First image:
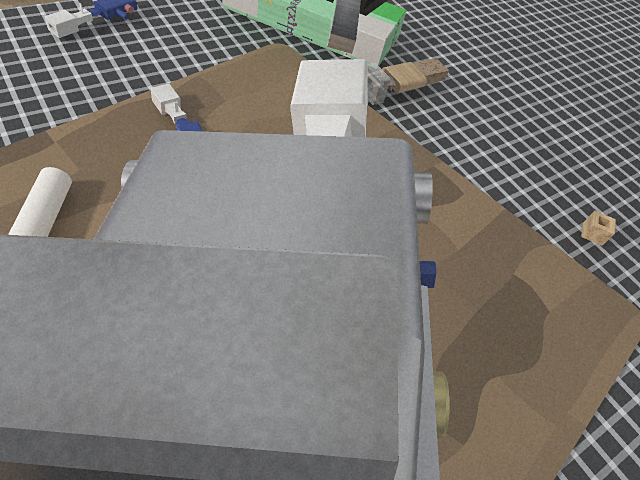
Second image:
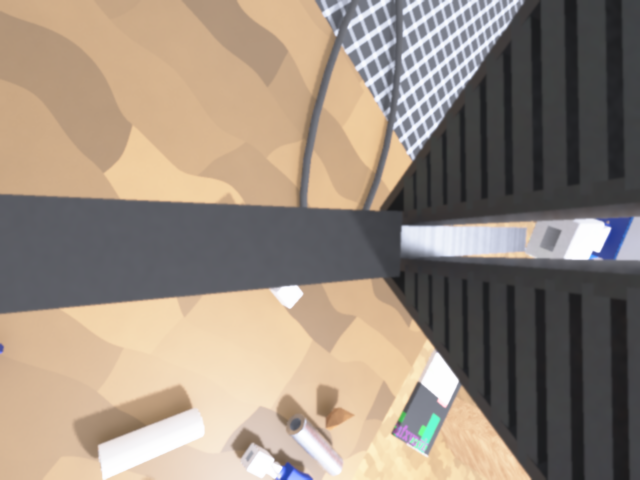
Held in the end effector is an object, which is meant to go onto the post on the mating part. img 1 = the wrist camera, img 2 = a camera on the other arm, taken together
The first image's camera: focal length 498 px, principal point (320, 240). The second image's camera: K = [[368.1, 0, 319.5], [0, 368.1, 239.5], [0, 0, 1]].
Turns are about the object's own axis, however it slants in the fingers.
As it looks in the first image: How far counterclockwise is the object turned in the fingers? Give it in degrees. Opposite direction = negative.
3
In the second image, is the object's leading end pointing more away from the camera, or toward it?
toward
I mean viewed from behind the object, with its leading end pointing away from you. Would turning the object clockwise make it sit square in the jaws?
yes
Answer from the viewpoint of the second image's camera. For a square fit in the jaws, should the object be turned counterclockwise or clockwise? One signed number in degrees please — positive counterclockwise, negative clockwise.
3
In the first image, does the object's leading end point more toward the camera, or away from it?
away
